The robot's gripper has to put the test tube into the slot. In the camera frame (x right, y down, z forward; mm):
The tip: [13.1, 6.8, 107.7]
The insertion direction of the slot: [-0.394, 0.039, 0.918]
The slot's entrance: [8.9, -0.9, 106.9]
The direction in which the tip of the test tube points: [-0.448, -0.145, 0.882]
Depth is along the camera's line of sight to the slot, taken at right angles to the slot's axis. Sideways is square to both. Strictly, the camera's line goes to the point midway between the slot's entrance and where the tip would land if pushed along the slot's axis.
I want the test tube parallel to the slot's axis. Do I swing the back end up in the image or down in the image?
Up
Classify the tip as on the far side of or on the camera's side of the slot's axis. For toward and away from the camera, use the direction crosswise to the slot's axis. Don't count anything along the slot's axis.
Far side
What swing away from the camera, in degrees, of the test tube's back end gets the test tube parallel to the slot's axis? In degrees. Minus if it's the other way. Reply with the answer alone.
-4
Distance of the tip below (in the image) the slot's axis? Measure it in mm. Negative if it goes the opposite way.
8
